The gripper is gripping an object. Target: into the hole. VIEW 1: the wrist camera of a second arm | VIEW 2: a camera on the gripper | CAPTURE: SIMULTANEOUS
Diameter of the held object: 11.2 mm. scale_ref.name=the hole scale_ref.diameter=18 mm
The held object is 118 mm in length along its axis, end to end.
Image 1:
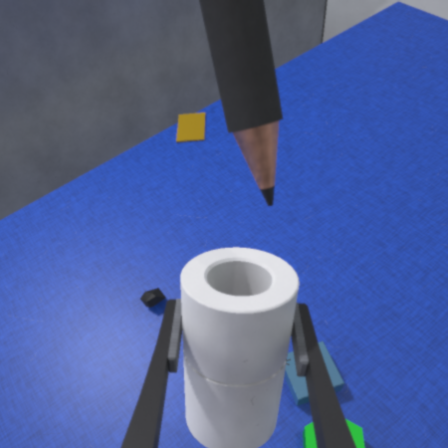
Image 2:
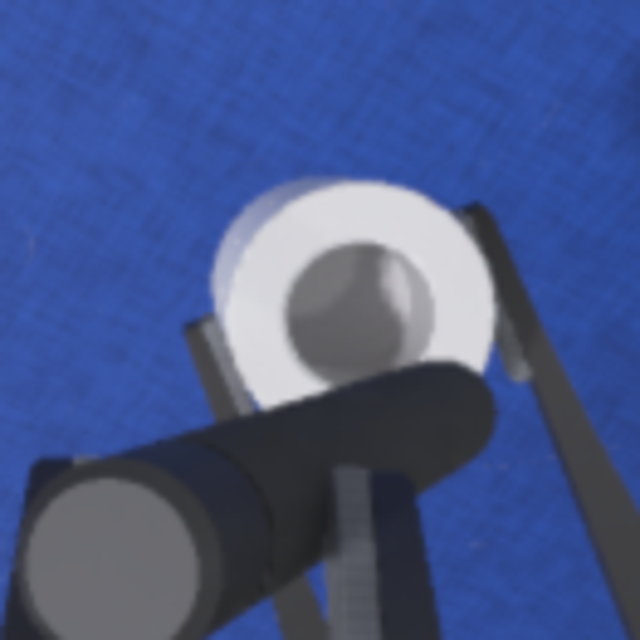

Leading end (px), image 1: (270, 205)
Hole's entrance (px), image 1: (239, 275)
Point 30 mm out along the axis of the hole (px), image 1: (246, 166)
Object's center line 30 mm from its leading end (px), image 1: (240, 50)
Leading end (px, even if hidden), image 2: (466, 402)
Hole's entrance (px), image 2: (361, 316)
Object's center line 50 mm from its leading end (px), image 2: (375, 444)
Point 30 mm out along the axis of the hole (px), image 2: (392, 340)
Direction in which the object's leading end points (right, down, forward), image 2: [0.31, -0.06, 0.95]
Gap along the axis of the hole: 24.8 mm
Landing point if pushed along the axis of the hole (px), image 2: (433, 376)
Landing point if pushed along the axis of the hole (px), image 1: (261, 297)
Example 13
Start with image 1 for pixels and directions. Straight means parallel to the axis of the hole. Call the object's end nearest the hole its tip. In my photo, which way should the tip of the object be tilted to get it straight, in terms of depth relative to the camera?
Away from the camera
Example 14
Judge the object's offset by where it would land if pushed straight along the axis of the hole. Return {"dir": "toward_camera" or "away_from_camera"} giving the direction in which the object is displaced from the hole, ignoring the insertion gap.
{"dir": "toward_camera"}
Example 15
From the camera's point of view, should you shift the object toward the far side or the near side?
The far side
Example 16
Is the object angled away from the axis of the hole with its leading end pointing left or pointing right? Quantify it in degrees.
Right, 16 degrees
